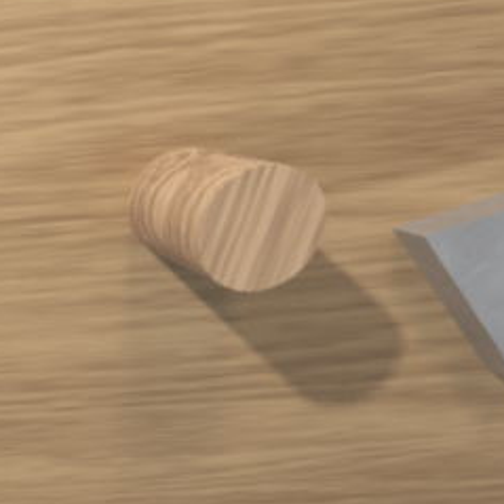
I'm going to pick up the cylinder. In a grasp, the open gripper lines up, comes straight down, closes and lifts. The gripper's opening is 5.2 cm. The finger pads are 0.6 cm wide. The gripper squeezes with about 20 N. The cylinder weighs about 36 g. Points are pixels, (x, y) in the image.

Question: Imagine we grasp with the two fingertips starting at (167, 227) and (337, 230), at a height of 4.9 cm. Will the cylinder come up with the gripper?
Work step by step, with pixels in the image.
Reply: Way in: clear.
The fingers overlap it by 0.6 cm from their tips.
Width at the pads: 3.6 cm
Once gripped, the pads press on it head-on.
Weight: about 36 g
Center of mass: (217, 214), 0.1 cm horizontally from the middle of where it's gripped
The pads can hold that.
Answer: Yes
